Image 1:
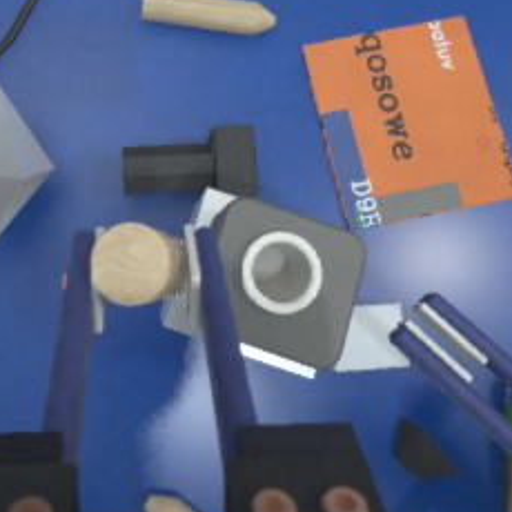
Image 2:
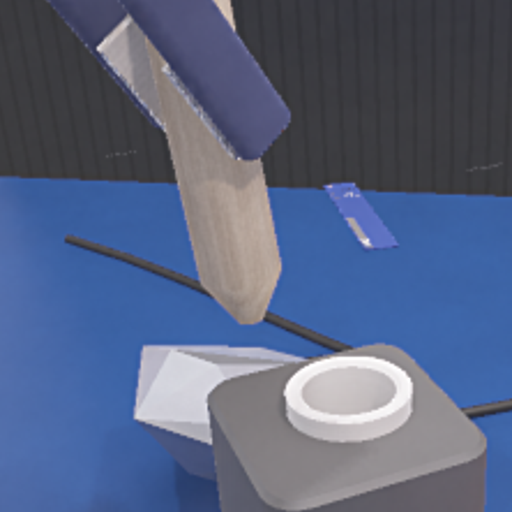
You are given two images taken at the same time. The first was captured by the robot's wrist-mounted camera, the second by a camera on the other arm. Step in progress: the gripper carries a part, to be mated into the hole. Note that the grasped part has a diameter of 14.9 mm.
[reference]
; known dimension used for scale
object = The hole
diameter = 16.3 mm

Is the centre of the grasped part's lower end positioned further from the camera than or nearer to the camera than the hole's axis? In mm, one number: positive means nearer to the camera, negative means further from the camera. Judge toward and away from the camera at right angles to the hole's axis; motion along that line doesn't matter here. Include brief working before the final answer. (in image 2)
Tip at (250, 320), hole at (348, 386)
Gap along the axis ≈ 1.3 mm
Pushed straight in, it lands at (251, 326)
Its miss has a component of 67.1 px further from the camera
Scale that way ≈ 2.74 px/mm
Offset = 67.1 / 2.74 = 24.5 mm
Answer: -24.5

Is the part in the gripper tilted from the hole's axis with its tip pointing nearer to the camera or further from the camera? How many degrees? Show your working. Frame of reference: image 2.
If it were straight, the part would be seen about 63° from end-on
It's seen about 71° from end-on
Its tail end leans 71 - 63 = 8° further from the camera, so its tip points nearer to the camera
Answer: 8 degrees nearer

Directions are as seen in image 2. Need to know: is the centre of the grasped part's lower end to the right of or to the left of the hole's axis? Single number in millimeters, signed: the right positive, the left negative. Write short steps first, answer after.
Tip at (250, 320), hole at (348, 386)
Gap along the axis ≈ 1.3 mm
Pushed straight in, it lands at (251, 326)
Its miss has a component of 92.3 px to the left
Scale that way ≈ 5.64 px/mm
Offset = 92.3 / 5.64 = 16.4 mm
Answer: -16.4

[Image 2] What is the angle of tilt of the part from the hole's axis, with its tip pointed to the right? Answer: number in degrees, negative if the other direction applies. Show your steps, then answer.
Tip at (250, 320)
30 mm back along its center line: (217, 161)
If it were straight, that would be at (235, 165)
The difference has a component of 18.7 px to the left
At about 5.85 px/mm, that's 18.7 / 5.85 = 3.2 mm
Its tail end leans asin(3.2 / 30) = 6° that way, so its tip points to the right
Answer: 6
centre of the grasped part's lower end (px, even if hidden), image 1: (173, 267)
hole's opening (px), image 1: (282, 272)
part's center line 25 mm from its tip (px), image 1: (159, 265)
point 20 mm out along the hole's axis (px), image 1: (298, 271)
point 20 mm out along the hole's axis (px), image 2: (343, 279)
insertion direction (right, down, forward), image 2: [-0.02, 0.87, 0.50]
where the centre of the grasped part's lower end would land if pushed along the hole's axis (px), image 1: (173, 267)
